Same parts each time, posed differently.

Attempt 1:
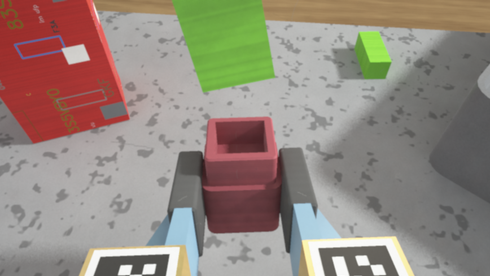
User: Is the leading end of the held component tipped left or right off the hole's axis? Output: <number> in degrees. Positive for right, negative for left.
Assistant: +11
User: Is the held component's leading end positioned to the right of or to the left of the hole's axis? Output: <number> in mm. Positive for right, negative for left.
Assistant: 0.0
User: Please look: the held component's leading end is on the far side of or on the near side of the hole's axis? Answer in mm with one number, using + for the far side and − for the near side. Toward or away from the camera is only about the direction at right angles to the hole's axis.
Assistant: -10.9
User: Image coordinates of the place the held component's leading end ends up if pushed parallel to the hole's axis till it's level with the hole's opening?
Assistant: (241, 166)
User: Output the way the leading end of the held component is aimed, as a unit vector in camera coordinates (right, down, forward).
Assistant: [0.20, 0.73, 0.65]

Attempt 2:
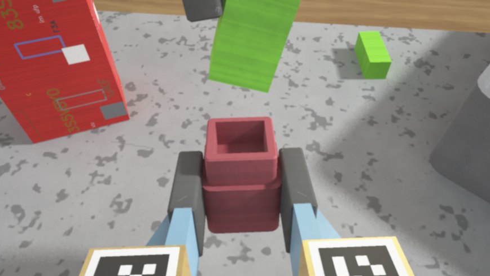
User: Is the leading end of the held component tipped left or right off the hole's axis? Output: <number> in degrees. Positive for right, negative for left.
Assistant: -16
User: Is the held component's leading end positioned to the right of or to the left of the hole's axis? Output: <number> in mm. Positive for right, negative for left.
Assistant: 0.0
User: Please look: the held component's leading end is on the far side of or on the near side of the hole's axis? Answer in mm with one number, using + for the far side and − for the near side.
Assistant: -0.1
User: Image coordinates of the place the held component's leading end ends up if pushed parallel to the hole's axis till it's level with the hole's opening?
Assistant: (240, 136)
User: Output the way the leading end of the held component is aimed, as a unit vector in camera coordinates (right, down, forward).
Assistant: [-0.27, 0.73, 0.63]
